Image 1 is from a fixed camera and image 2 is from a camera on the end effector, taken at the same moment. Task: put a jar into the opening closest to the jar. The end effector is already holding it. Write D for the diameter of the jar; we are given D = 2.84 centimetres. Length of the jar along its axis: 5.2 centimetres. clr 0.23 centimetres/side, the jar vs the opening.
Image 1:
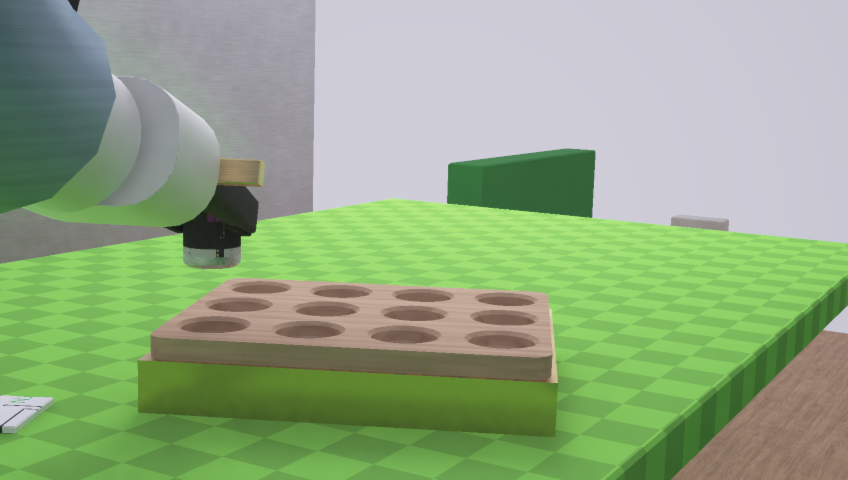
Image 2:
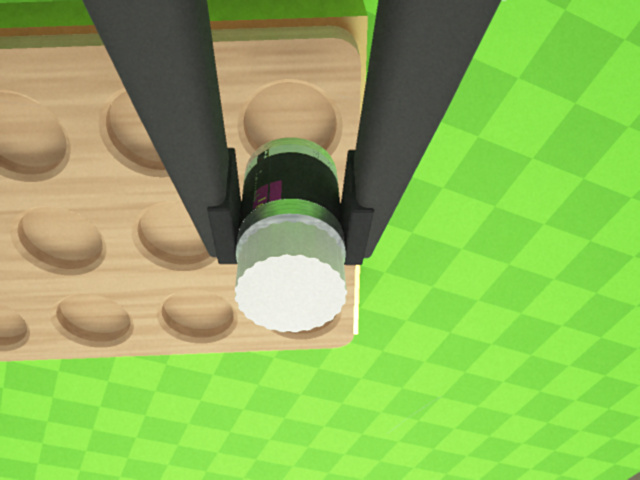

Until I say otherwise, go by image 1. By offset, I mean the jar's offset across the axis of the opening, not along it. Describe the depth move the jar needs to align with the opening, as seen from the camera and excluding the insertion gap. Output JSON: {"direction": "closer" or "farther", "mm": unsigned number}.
{"direction": "farther", "mm": 1.1}
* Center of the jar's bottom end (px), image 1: (212, 264)
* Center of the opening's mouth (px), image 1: (214, 324)
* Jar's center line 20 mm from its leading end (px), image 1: (212, 225)
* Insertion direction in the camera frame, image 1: [-0.03, 0.99, 0.15]
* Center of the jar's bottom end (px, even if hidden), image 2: (291, 173)
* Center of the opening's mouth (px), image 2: (290, 128)
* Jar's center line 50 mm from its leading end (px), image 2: (291, 290)
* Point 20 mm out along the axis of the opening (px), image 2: (289, 159)
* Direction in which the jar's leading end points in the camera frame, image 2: [-0.04, -0.66, 0.75]
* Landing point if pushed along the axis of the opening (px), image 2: (291, 125)
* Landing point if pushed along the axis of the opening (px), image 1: (212, 324)
